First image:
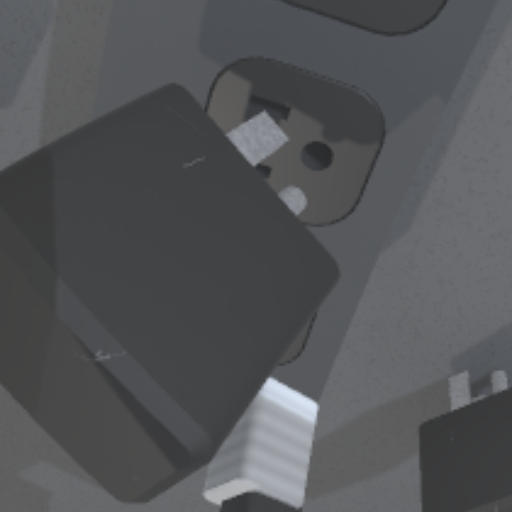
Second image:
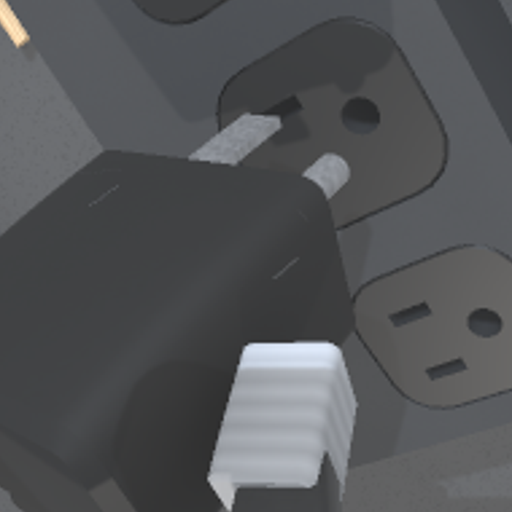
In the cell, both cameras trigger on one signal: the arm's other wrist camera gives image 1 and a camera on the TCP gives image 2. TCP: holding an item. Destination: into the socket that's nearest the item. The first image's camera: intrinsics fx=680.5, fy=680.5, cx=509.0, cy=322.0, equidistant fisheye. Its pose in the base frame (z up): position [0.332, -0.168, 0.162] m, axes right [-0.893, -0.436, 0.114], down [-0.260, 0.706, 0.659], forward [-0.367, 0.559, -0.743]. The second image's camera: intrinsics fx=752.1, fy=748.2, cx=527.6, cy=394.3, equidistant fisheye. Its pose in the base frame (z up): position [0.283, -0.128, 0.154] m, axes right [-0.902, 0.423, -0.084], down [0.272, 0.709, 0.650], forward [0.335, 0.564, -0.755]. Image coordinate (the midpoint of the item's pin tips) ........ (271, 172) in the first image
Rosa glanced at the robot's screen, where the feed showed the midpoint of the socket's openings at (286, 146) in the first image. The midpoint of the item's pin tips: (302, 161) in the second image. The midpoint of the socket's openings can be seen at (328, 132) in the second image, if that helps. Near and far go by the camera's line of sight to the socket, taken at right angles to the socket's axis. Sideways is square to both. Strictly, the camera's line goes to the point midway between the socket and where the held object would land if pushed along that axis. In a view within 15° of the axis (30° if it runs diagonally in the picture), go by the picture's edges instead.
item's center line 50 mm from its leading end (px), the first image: (79, 339)
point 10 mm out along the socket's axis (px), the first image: (276, 173)
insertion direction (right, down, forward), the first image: [-0.11, -0.66, 0.74]
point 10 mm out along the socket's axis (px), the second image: (305, 158)
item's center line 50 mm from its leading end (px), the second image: (46, 419)
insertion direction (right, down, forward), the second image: [0.08, -0.65, 0.75]
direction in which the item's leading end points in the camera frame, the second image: [0.37, -0.70, 0.62]
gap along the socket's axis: 1.0 cm
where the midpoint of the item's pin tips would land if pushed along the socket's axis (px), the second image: (324, 135)
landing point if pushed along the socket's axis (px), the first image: (281, 146)
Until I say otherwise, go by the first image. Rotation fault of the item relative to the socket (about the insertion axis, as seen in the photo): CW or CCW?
CW
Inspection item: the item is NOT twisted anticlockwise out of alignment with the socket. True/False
True
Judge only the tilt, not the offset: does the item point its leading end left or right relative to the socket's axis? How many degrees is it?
right, 18°
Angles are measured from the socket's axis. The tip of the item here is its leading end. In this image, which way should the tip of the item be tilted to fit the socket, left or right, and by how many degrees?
Left, 18 degrees
